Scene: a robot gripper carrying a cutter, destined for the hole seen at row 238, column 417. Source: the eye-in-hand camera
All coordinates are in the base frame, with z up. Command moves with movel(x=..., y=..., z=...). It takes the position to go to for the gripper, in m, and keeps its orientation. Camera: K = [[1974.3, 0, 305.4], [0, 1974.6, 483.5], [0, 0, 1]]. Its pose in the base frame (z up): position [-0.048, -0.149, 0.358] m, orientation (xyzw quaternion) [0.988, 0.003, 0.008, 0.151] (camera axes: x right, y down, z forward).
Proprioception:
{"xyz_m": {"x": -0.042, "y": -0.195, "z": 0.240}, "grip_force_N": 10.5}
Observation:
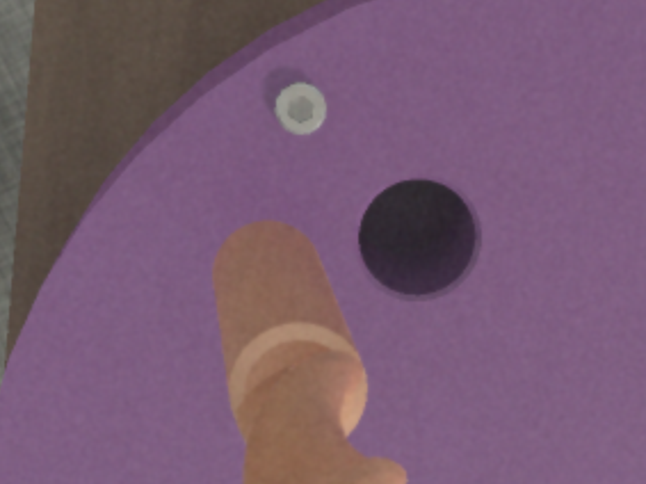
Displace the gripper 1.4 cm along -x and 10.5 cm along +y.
movel(x=-0.056, y=-0.090, z=0.240)
